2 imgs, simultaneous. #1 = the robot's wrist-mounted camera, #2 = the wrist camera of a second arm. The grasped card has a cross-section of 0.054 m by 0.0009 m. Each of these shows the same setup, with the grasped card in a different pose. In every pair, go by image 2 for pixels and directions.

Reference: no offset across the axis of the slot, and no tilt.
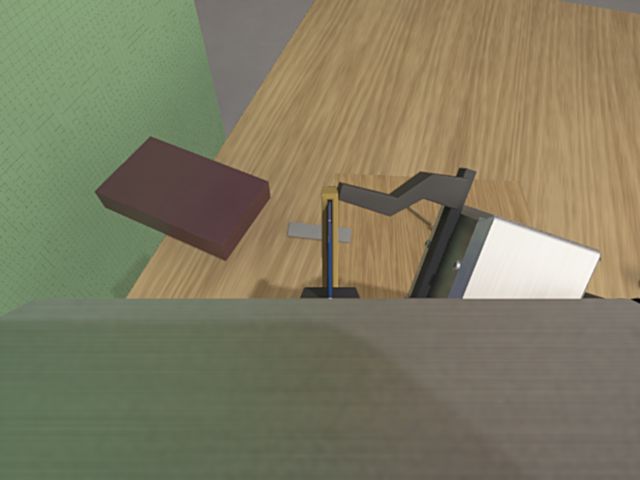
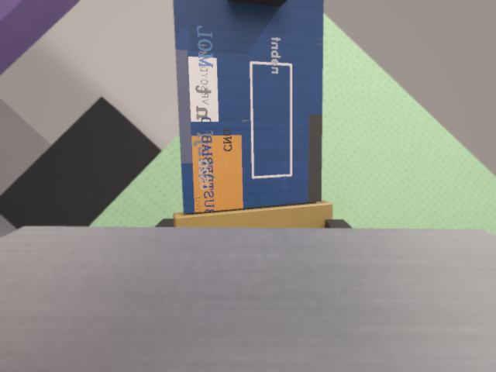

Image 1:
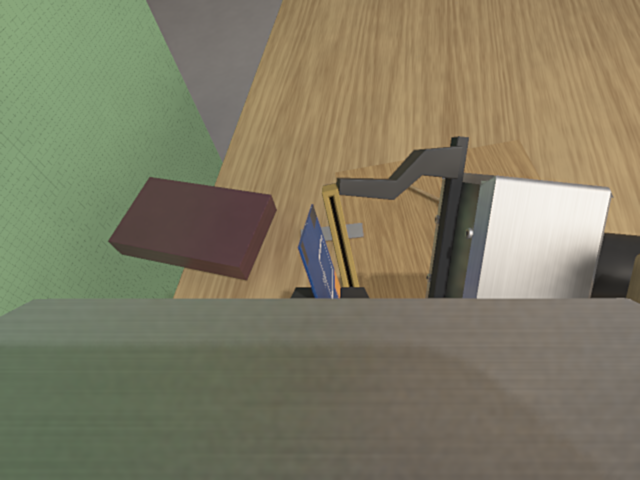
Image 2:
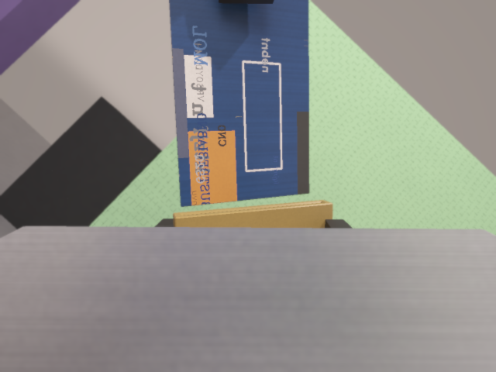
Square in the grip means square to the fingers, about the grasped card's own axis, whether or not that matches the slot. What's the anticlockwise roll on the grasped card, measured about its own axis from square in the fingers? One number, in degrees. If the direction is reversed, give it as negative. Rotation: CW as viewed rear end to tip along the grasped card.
17
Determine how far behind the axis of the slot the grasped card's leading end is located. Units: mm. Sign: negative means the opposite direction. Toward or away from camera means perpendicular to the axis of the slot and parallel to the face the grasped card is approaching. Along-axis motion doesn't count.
6.2
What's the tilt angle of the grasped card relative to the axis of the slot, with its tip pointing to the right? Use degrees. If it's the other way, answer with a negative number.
0
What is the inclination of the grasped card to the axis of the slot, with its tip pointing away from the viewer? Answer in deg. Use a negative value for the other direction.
0
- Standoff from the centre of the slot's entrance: 1.9 mm

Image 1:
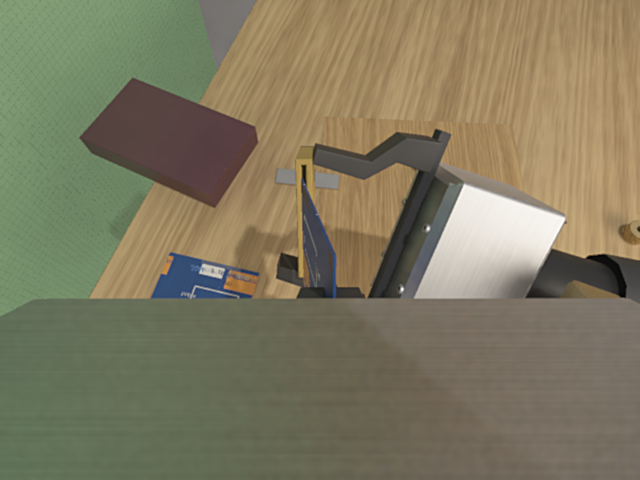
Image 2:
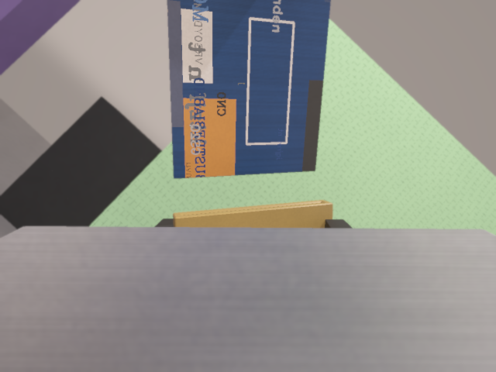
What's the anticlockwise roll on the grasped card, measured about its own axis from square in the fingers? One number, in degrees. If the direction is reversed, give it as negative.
0
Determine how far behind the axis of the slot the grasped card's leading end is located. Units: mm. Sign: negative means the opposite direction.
-0.8
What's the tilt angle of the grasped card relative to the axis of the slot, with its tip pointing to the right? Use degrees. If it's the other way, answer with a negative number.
-3
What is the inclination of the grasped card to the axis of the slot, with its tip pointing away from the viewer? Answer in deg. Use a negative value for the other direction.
9
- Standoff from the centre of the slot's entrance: 12.6 mm

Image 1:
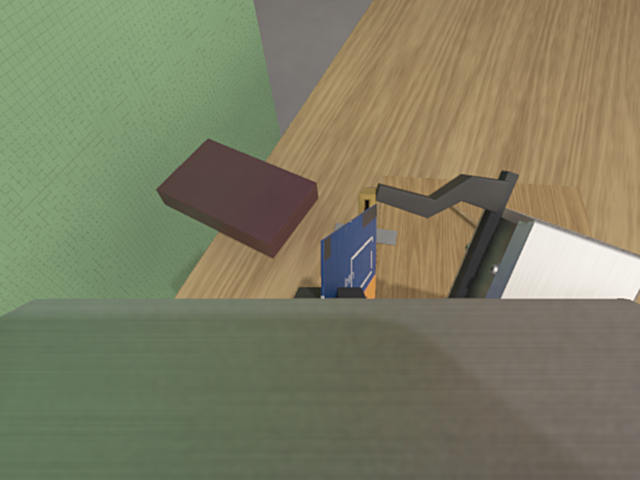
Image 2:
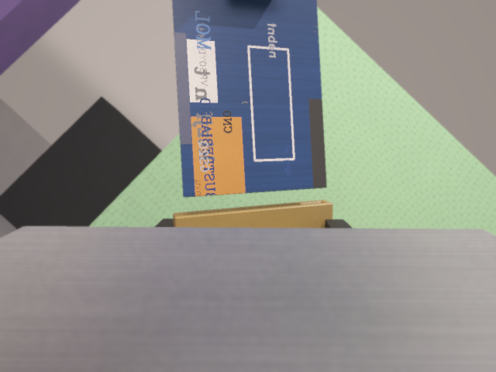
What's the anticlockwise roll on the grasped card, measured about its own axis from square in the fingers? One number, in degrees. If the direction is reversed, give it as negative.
0
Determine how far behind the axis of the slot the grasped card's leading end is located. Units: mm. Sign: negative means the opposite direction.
-4.5
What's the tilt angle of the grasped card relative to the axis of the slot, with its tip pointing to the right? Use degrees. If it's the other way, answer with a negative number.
2
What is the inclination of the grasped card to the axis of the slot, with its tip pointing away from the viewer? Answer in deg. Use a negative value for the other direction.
-8
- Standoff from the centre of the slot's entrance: 6.6 mm
